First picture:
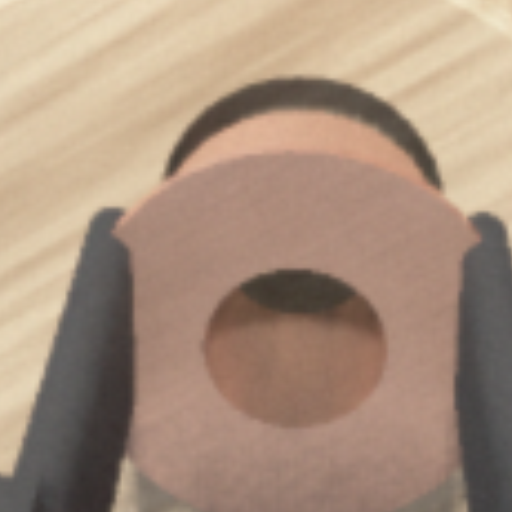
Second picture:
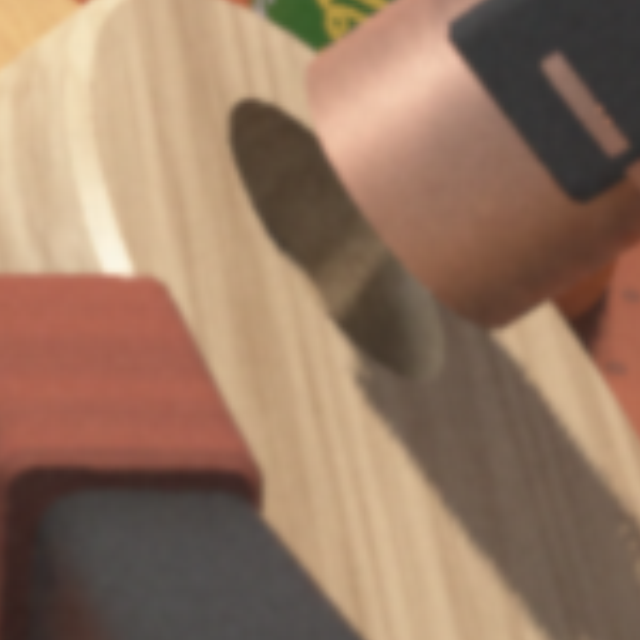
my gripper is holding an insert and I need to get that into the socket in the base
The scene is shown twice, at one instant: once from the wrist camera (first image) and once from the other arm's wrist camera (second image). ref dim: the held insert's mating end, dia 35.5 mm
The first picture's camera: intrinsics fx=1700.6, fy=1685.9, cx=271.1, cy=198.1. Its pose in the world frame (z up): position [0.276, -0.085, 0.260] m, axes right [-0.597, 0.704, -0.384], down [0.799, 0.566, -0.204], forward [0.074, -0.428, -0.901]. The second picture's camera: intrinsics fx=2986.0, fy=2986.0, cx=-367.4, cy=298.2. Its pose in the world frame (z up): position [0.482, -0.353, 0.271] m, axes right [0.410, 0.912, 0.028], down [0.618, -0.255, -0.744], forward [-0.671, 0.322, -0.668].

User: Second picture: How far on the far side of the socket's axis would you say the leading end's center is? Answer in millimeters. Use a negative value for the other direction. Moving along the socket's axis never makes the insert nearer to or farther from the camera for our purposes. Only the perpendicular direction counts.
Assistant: 0

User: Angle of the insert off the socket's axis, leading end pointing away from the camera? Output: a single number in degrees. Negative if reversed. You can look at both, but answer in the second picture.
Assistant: 0
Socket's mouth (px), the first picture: (301, 209)
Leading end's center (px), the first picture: (299, 243)
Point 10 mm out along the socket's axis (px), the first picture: (299, 242)
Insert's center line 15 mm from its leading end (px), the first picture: (297, 299)
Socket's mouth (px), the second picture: (337, 237)
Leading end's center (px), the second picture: (410, 191)
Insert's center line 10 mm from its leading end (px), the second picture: (487, 139)
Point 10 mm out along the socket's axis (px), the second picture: (412, 186)
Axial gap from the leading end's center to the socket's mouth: 10 mm
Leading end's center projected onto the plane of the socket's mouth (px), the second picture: (339, 239)
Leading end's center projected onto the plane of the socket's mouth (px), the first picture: (301, 211)
